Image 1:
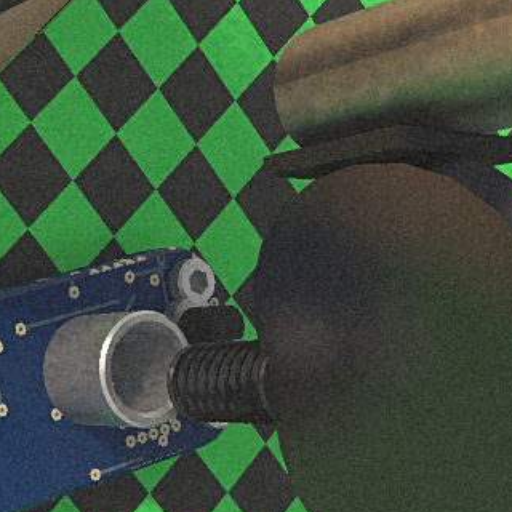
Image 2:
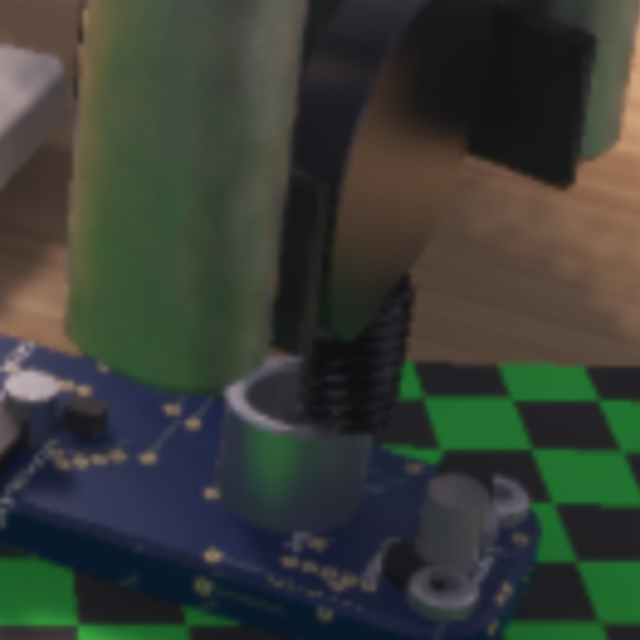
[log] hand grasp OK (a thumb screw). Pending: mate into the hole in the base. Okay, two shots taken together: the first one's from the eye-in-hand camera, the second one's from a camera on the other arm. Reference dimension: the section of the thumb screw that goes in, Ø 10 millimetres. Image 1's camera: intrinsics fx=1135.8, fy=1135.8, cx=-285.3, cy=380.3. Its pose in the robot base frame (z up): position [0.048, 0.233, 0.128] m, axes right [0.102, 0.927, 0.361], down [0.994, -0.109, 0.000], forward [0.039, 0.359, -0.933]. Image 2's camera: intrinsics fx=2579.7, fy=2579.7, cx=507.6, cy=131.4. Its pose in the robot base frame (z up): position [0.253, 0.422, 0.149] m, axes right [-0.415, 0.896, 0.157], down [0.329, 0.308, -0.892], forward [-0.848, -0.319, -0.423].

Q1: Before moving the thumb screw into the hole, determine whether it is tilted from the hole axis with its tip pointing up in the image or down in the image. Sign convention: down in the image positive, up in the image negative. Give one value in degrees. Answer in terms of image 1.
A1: 0
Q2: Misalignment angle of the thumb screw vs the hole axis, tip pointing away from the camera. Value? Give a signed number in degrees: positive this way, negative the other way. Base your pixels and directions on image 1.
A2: 0
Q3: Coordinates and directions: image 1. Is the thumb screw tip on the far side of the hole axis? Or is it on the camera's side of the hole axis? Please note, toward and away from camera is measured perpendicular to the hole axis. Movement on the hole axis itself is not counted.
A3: far side
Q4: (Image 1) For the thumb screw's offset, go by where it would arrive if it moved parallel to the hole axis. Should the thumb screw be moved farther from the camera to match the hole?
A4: No
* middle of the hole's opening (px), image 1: x=149, y=369
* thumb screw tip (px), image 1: x=196, y=382
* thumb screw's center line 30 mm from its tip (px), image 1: x=424, y=380
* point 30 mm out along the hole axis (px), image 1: x=368, y=366
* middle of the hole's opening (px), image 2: x=302, y=394
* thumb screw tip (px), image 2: x=345, y=410
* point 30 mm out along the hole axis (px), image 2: x=342, y=117
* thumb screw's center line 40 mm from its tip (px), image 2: x=402, y=26
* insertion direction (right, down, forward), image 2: [-0.16, 0.89, 0.42]
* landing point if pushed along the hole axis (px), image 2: x=342, y=424
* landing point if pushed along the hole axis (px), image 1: x=186, y=382
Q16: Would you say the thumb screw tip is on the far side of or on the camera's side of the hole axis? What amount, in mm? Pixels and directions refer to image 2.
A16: camera's side, 4.4 mm
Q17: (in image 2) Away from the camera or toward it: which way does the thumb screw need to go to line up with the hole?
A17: away
